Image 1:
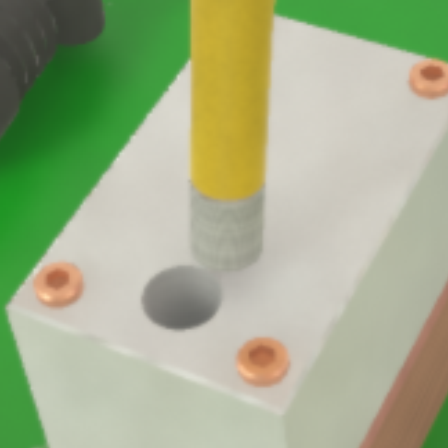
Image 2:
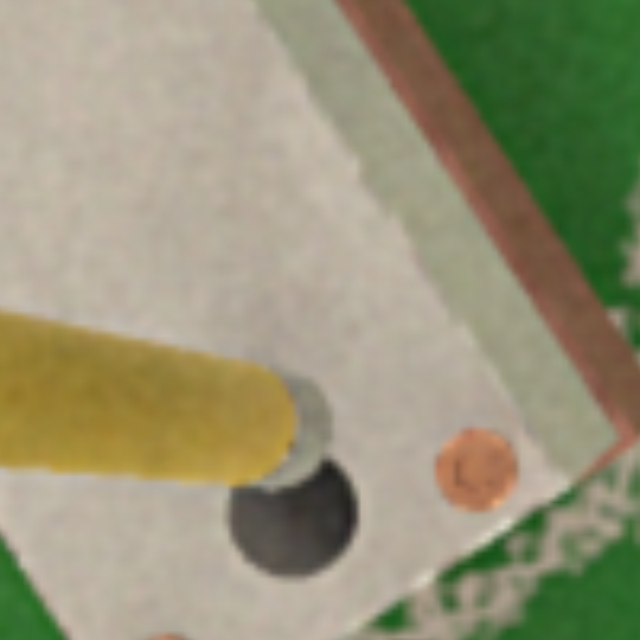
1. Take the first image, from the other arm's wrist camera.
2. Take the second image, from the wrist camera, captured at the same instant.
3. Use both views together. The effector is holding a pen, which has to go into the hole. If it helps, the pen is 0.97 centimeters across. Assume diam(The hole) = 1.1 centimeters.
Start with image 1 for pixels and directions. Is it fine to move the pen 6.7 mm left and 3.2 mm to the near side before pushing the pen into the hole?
No. Tilt the pen's tail end 6 deg left and 6 deg to the near side, pivoting on its leading end. Then make that move, and slide it straight in.
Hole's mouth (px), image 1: (182, 297)
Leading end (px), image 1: (226, 251)
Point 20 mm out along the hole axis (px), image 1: (165, 198)
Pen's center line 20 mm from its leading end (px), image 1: (229, 135)
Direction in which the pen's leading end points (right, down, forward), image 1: [0.00, 0.74, 0.68]
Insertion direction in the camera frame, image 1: [0.10, 0.66, 0.75]
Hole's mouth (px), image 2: (292, 512)
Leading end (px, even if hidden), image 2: (277, 428)
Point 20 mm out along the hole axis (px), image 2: (242, 546)
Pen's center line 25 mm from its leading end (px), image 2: (196, 417)
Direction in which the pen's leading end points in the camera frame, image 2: [0.06, 0.18, 0.98]
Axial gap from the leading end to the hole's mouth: 4.3 mm
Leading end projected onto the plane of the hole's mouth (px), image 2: (288, 423)
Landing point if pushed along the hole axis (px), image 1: (228, 271)
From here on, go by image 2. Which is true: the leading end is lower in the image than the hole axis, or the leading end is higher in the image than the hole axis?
Higher
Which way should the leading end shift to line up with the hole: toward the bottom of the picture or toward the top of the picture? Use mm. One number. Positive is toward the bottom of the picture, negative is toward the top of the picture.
+7.4
